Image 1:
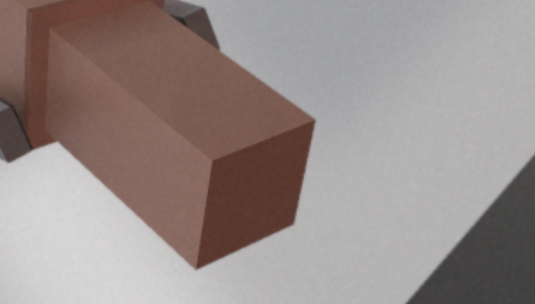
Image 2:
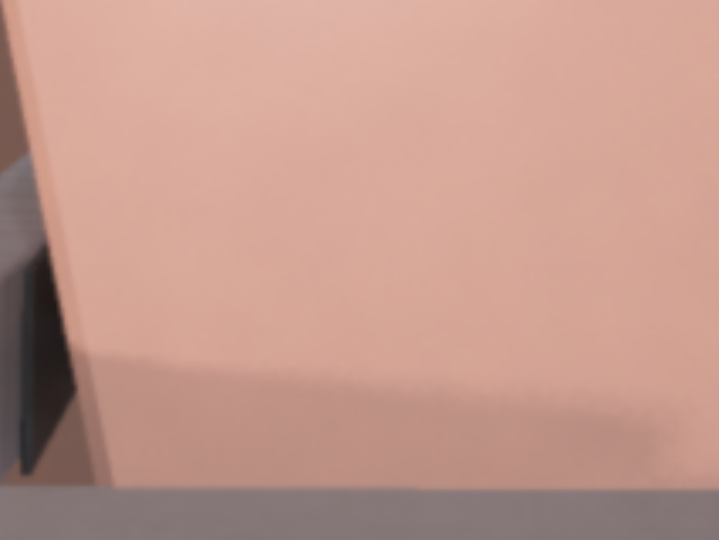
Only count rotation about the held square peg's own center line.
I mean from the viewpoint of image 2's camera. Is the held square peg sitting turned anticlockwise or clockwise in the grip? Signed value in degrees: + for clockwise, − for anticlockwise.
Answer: -17
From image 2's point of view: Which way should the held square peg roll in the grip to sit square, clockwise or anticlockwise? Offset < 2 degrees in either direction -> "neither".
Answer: clockwise
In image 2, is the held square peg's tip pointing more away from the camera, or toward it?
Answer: away
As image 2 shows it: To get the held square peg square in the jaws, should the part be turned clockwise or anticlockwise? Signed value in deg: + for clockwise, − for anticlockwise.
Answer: +17
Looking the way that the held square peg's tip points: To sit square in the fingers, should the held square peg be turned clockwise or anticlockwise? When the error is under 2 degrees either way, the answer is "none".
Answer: clockwise
